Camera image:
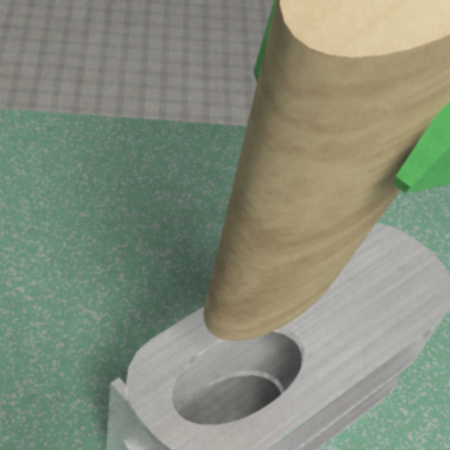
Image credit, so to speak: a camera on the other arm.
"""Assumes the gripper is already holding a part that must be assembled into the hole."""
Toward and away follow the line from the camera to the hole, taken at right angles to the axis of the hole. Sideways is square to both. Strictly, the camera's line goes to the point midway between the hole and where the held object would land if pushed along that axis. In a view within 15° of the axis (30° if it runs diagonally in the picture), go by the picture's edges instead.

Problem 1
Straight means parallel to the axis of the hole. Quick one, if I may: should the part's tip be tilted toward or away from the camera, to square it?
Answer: Toward
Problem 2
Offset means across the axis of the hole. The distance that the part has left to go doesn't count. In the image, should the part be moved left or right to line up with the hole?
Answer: Left
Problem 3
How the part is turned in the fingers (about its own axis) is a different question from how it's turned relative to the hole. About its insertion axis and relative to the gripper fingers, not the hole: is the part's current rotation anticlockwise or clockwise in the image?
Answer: clockwise
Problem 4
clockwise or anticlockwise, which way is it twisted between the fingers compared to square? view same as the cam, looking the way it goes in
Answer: clockwise
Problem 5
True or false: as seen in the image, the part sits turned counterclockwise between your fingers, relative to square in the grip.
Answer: False
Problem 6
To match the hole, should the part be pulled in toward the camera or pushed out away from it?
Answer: Pulled in
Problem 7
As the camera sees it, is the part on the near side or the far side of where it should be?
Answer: the far side
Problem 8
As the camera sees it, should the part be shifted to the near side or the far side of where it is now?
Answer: the near side
